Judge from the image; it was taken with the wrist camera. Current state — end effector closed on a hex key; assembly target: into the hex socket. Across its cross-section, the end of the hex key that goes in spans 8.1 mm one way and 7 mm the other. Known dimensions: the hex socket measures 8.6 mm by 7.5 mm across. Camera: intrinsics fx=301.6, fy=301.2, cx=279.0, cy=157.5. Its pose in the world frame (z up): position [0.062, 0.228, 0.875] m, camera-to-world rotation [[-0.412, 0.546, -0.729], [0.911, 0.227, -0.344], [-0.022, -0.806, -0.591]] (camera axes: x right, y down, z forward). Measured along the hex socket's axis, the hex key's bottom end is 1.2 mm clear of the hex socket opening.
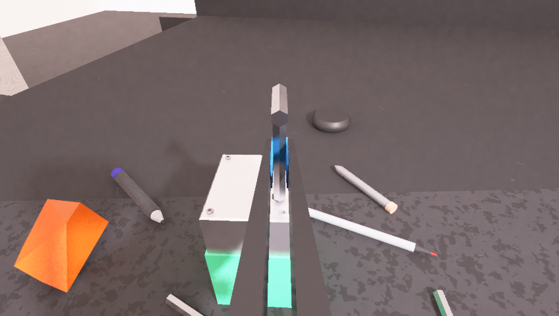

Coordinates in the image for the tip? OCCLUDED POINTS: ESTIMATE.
[279, 197]
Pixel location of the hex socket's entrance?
[278, 196]
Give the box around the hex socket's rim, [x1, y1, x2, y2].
[272, 192, 284, 201]
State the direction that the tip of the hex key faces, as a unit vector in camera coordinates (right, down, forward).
[0.00, 0.81, 0.59]
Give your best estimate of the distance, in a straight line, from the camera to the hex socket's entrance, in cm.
19.0 cm
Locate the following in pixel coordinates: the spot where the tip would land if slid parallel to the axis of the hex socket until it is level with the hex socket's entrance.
[279, 198]
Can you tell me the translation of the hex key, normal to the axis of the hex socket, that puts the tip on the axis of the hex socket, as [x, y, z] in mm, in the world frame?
[-1.6, -1.5, 0.0]
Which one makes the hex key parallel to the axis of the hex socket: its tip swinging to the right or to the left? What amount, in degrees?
Right, 1°
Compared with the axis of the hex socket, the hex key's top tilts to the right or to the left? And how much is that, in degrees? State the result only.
Right, 1°
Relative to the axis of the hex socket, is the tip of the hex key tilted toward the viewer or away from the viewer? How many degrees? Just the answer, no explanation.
0°
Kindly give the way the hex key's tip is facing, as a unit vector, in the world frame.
[0.01, -0.02, -1.00]
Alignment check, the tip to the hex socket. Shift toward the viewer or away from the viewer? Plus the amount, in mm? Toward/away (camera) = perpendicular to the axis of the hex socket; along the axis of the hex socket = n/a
Away, 2 mm
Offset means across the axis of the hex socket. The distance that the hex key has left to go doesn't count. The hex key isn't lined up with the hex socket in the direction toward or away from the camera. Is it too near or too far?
Too near
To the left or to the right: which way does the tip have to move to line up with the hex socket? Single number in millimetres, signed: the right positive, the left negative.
-1
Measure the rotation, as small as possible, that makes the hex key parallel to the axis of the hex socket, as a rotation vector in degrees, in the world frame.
[1, 1, 0]
